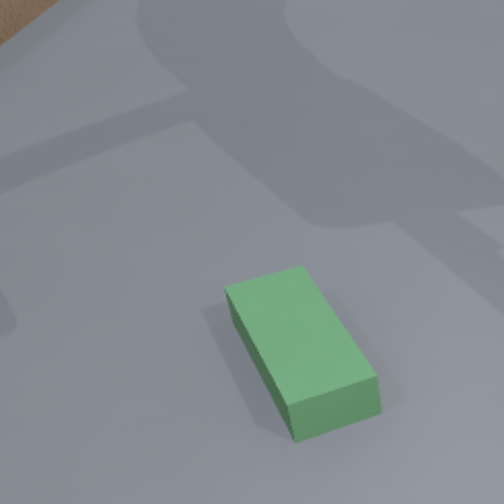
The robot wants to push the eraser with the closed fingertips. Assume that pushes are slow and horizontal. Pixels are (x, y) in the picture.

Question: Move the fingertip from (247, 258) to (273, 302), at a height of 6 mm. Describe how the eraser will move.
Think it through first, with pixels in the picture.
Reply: In the picture, it goes mostly down.
The center of mass is at (299, 346).
The push's line passes through the center of mass.
Pushing down, through the center of mass, slides it with almost no turn.
Answer: It slides along with almost no turn.
